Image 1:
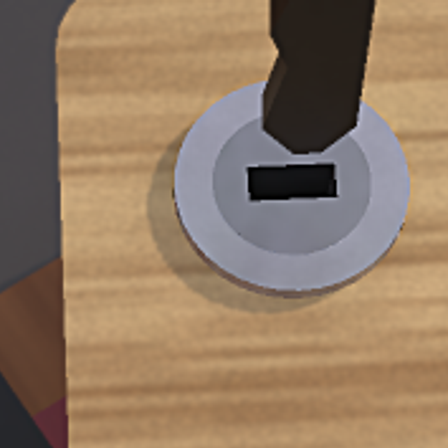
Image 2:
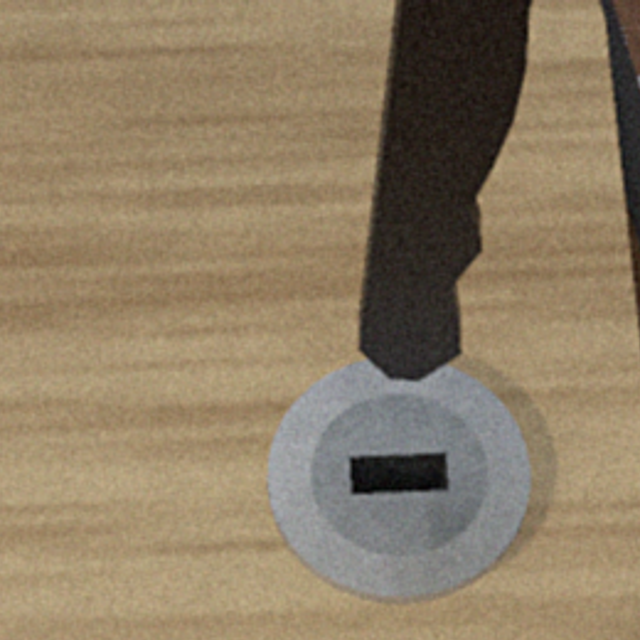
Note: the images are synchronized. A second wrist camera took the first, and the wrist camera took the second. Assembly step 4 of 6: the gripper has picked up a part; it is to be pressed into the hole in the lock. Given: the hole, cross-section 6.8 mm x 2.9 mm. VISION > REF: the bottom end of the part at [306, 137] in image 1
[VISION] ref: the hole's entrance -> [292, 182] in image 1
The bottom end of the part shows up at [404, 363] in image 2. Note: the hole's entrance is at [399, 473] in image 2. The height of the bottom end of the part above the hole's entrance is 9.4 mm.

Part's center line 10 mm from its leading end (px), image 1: [314, 42]
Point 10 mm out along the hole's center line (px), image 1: [305, 101]
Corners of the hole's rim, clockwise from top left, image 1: [246, 167], [334, 163], [337, 197], [249, 201]
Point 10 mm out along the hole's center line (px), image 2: [407, 392]
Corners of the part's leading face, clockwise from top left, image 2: [389, 345], [419, 346], [420, 381], [390, 380]
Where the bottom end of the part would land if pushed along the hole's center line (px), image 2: [397, 442]
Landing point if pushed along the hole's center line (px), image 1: [293, 210]
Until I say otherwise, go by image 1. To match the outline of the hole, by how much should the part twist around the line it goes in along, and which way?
Anticlockwise, 3°.
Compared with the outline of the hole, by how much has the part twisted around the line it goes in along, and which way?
Clockwise, 3°.
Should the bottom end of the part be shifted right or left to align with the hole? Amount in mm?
0 mm
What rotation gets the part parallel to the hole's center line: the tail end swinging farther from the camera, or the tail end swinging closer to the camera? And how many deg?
1° farther
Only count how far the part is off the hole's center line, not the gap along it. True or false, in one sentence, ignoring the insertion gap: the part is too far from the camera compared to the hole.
False, it is not too far from the camera.
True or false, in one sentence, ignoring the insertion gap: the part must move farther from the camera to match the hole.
True, it must move farther from the camera.
